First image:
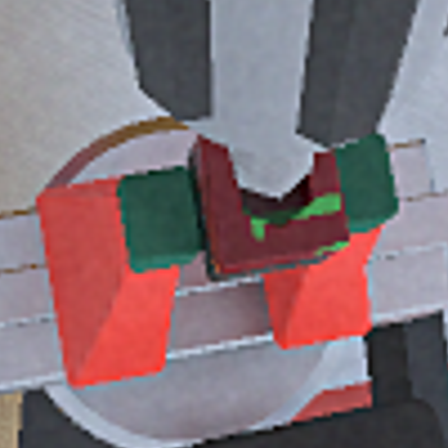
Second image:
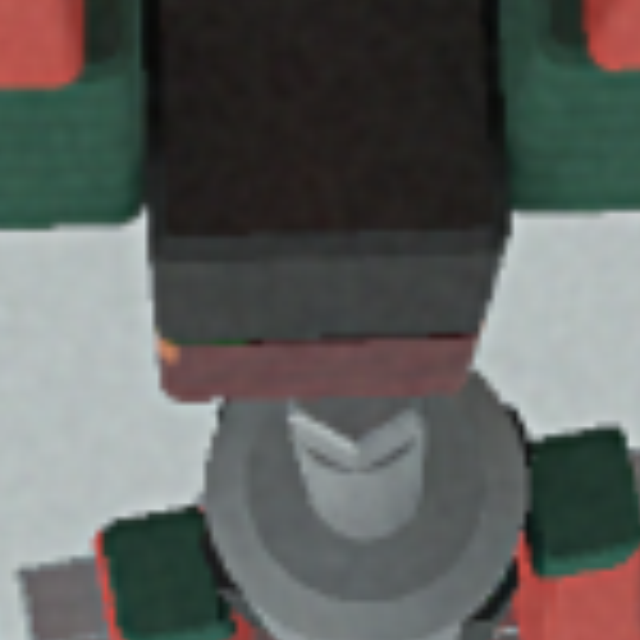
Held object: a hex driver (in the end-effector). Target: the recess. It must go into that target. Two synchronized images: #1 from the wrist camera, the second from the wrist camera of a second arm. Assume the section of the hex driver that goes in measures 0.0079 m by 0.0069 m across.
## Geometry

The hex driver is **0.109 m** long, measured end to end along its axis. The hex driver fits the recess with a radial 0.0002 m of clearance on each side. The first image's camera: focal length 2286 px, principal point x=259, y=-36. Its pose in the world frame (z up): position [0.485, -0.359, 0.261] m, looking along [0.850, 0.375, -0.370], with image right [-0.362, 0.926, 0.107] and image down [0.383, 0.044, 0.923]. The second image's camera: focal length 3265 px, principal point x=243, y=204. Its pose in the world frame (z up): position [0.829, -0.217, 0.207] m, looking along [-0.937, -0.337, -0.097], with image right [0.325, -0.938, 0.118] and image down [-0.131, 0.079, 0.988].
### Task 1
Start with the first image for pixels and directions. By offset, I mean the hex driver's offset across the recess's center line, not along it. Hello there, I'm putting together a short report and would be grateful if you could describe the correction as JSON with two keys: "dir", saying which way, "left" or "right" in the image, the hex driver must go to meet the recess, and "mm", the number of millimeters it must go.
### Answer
{"dir": "right", "mm": 3.0}

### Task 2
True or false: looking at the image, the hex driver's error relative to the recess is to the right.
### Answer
False

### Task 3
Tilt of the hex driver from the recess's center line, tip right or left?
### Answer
Right

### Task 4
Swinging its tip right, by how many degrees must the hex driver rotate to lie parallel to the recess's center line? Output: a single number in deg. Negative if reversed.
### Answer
-4

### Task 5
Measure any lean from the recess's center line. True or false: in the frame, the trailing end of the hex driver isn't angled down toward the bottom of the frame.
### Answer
True

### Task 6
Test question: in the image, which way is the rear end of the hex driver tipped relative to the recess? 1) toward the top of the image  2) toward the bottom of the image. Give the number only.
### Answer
1

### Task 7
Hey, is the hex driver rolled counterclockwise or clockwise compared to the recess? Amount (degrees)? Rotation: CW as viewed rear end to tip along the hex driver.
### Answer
Counterclockwise, 1°

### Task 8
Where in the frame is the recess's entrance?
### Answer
x=274, y=186

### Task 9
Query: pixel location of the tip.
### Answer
x=270, y=157

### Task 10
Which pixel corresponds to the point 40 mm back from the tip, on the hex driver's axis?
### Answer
x=278, y=49

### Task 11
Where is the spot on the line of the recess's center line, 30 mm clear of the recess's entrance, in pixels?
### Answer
x=304, y=152

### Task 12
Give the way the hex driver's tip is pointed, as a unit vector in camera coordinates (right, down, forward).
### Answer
[-0.01, 0.28, 0.96]

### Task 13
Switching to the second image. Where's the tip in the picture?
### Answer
x=352, y=378

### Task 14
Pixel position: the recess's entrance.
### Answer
x=308, y=238

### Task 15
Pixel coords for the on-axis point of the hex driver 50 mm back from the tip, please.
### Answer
x=364, y=477

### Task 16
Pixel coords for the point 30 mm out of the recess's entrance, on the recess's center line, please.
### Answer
x=295, y=392

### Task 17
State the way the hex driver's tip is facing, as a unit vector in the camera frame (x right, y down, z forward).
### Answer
[-0.05, -0.19, -0.98]

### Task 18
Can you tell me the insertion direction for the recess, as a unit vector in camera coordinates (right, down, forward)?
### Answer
[0.00, -0.28, -0.96]

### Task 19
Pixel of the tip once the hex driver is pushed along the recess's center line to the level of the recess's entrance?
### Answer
x=374, y=231

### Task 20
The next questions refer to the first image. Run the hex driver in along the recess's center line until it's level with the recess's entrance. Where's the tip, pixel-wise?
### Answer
x=245, y=189
